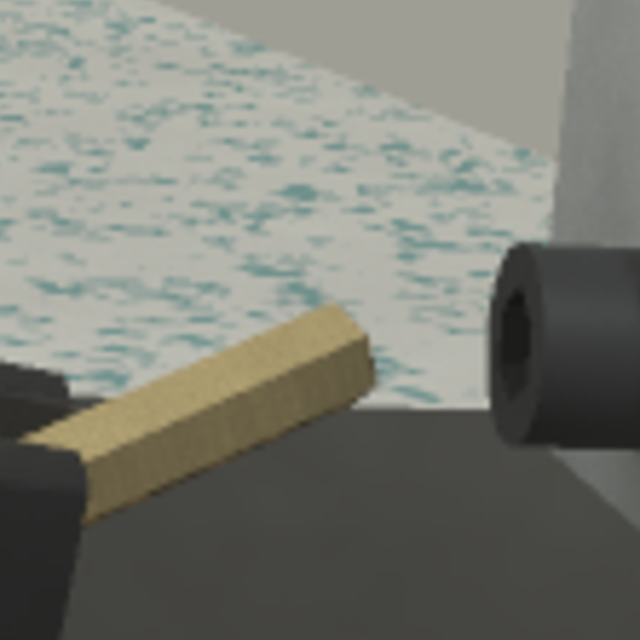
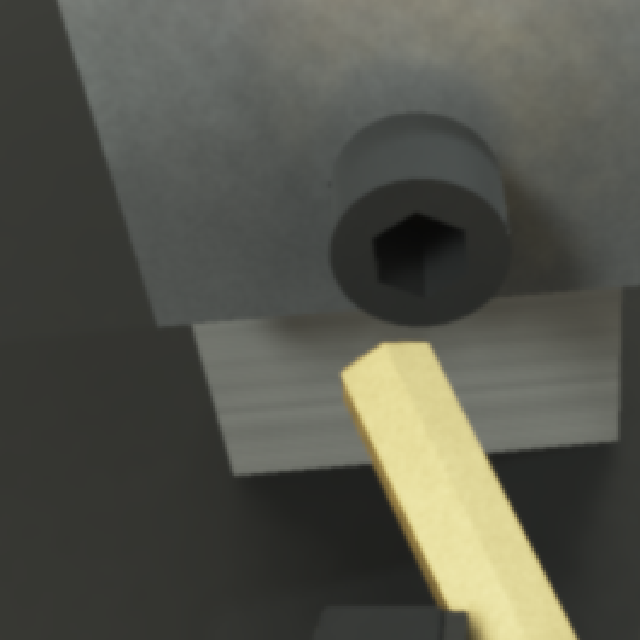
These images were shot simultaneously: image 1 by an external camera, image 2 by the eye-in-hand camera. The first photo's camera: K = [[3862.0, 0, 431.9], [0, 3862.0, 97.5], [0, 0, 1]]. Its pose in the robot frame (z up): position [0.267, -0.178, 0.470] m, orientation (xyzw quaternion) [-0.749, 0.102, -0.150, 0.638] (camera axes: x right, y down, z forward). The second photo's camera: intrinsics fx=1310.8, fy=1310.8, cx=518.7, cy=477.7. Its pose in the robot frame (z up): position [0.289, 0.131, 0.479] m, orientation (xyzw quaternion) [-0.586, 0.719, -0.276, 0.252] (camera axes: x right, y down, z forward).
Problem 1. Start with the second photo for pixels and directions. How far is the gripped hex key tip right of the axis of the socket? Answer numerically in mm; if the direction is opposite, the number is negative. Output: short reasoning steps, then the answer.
Tip at (382, 366), socket at (421, 256)
Gap along the axis ≈ 13.5 mm
Pushed straight in, it lands at (380, 276)
Its miss has a component of 41.4 px left
Scale that way ≈ 10.31 px/mm
Offset = 41.4 / 10.31 = 4.0 mm
Answer: -4.0
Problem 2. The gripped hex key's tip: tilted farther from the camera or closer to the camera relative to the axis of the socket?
closer
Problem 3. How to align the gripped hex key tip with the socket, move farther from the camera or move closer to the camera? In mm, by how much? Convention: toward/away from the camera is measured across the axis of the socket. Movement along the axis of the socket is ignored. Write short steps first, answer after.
The second photo: tip at (382, 366), socket at (421, 256)
The first photo: tip at (350, 349), socket at (514, 344)
Let g be the gap along the axis, d the offset away from the second photo's camera, and s the offset to the right in the second photo
s ≈ -4.0 mm
In the second photo it looks 9.7 mm out along the axis: 0.59 g + 0.81 d + 0.02 s = 9.7
In the first photo it looks 14.2 mm out along the axis: 0.96 g + 0.08 d - 0.28 s = 14.2
Solving: g = 13.4 mm, d = 2.3 mm
Answer: closer, 2.3 mm
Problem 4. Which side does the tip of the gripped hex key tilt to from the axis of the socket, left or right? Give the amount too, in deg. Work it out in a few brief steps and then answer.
Tip at (382, 366)
20 mm back along its center line: (473, 554)
If it were straight, that would be at (387, 530)
The difference has a component of 85.7 px right
At about 12.12 px/mm, that's 85.7 / 12.12 = 7.1 mm
Its rear end leans asin(7.1 / 20) = 21° that way, so its tip points left
Answer: left, 21°
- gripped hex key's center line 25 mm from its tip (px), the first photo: (107, 459)
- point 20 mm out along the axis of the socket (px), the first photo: (289, 335)
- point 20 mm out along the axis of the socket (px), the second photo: (429, 395)
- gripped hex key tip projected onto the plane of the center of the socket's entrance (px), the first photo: (499, 355)
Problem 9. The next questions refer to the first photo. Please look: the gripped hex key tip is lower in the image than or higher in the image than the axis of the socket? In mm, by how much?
lower, 1.0 mm
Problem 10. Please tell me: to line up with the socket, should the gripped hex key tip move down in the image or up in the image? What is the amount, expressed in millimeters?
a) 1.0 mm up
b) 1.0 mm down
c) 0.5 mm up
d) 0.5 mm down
a
